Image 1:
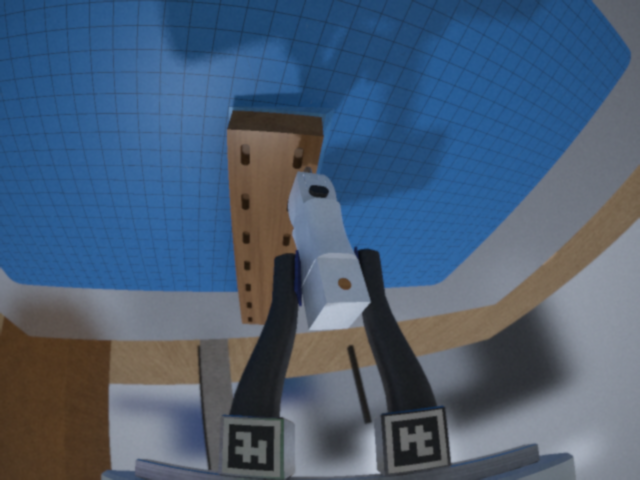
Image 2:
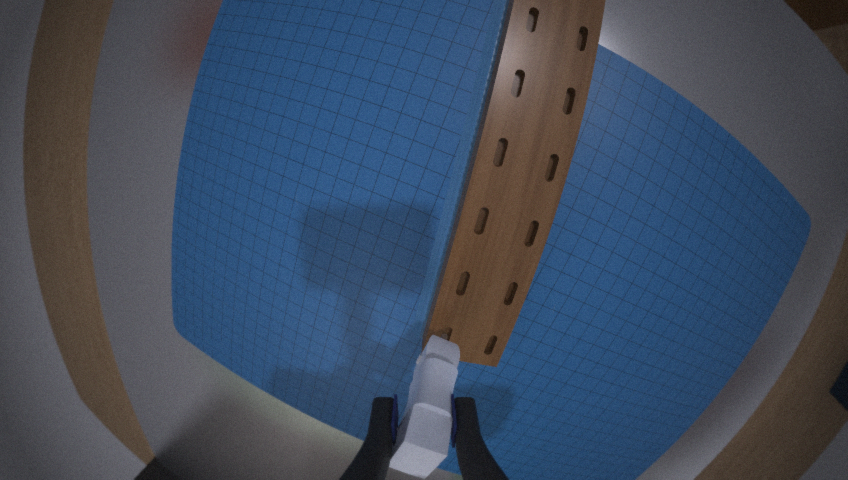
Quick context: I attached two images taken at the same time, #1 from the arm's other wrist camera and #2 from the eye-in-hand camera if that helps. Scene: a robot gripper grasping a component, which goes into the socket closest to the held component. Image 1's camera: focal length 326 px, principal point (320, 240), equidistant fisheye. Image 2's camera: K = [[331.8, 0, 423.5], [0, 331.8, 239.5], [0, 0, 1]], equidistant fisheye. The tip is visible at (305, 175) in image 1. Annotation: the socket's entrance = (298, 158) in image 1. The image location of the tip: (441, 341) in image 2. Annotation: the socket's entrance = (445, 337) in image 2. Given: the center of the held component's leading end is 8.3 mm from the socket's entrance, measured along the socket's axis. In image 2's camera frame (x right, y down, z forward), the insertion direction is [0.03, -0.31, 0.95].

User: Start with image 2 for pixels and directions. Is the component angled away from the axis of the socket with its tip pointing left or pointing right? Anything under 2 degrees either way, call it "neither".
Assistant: right
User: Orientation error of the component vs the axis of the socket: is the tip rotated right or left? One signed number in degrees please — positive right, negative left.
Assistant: 8
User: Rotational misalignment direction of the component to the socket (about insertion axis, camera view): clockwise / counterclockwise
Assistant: clockwise
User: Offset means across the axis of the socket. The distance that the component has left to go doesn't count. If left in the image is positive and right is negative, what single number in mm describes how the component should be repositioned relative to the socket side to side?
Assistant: -2 mm
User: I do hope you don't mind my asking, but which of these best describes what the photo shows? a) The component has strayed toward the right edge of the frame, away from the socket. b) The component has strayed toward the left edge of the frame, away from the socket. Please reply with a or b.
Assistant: b
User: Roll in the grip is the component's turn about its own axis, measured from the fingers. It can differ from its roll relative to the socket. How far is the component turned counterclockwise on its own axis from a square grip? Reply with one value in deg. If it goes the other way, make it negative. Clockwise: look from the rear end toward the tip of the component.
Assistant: -22
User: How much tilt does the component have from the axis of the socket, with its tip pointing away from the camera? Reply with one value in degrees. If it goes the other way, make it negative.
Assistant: -1
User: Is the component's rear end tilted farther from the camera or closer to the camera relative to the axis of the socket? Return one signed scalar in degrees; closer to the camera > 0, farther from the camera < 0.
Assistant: -1
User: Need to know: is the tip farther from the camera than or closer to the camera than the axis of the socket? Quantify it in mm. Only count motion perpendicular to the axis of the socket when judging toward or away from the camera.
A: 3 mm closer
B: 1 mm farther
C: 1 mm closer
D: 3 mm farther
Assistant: A
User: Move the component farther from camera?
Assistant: Yes
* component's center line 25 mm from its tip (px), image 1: (314, 218)
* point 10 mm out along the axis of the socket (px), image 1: (298, 173)
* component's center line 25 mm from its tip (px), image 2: (433, 377)
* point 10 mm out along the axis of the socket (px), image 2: (446, 349)
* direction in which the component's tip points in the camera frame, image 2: [0.16, -0.33, 0.93]
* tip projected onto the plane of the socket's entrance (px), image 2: (440, 331)
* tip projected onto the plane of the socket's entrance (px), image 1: (304, 163)
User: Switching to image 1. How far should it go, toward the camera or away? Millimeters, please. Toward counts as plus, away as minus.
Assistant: +3 mm
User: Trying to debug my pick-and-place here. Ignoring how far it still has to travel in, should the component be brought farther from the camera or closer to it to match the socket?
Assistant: Closer
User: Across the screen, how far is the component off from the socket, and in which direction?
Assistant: 3 mm to the right
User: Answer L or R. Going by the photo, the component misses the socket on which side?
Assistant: R
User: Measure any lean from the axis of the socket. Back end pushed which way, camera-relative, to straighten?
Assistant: Away from the camera.
